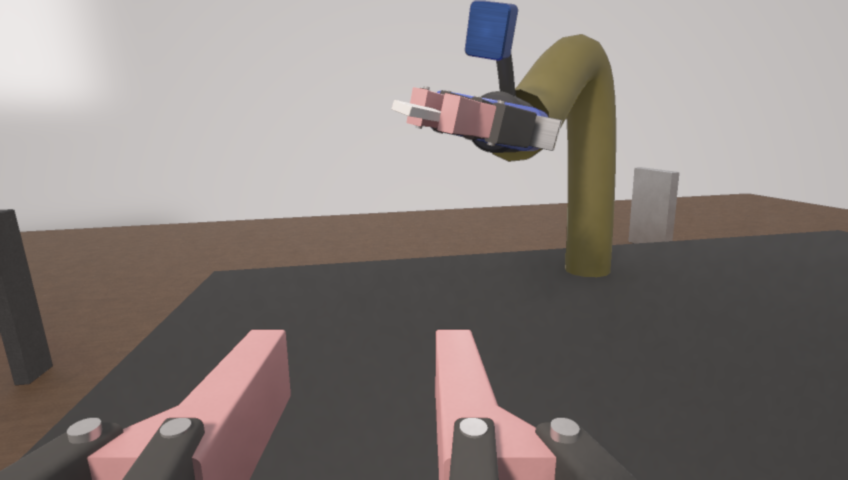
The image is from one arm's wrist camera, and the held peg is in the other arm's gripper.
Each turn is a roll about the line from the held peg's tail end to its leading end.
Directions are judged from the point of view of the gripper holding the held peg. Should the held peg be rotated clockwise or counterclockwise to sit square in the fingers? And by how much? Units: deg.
clockwise, 8°
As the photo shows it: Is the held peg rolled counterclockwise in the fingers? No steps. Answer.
no
